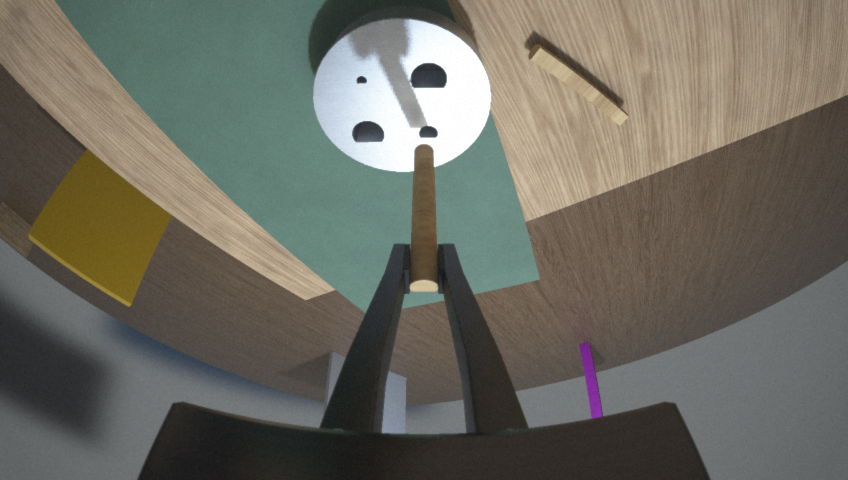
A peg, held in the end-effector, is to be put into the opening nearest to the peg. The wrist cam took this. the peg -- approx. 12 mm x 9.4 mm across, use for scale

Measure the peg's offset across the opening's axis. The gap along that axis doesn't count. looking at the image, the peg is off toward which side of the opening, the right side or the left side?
the left side

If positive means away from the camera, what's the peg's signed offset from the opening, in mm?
+2.7 mm

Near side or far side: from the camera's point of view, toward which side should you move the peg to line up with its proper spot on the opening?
Near side
